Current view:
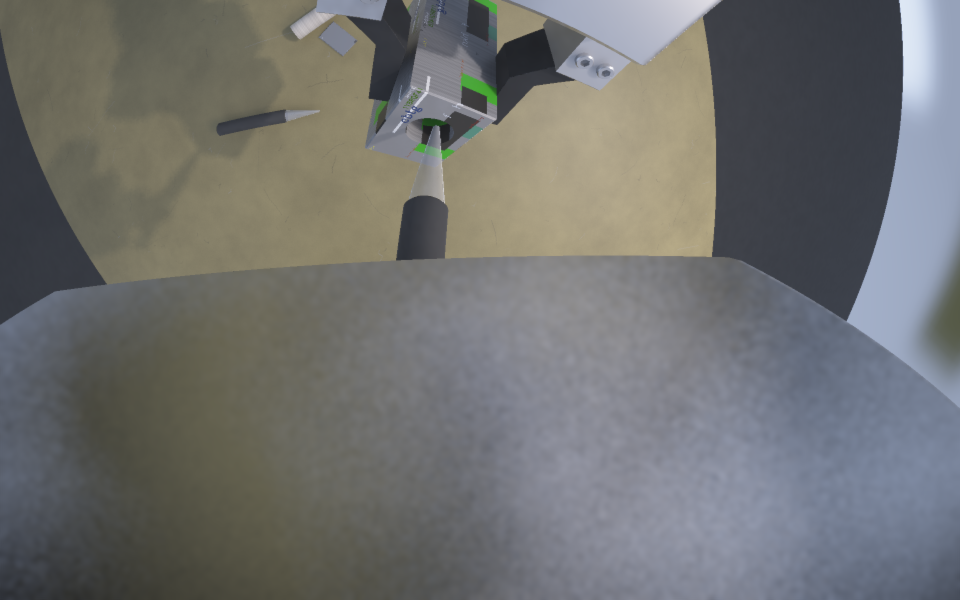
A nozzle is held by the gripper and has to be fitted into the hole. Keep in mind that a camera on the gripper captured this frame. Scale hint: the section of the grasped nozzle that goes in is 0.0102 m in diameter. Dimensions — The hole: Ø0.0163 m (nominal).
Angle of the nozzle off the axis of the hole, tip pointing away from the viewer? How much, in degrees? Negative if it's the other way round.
11
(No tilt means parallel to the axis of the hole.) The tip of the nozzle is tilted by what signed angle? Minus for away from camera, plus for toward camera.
-11°
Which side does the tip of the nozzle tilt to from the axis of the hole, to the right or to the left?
right
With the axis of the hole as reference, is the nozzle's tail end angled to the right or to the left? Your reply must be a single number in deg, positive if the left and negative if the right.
2
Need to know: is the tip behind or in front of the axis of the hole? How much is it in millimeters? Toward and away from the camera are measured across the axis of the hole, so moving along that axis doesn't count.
in front, 7.5 mm
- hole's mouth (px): (429, 132)
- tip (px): (436, 127)
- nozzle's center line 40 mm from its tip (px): (422, 238)
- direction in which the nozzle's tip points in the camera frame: [0.03, -0.95, 0.32]
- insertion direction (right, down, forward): [0.03, -0.99, 0.13]
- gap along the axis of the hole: 3.2 mm
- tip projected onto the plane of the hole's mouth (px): (437, 119)
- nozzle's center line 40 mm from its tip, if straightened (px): (426, 249)
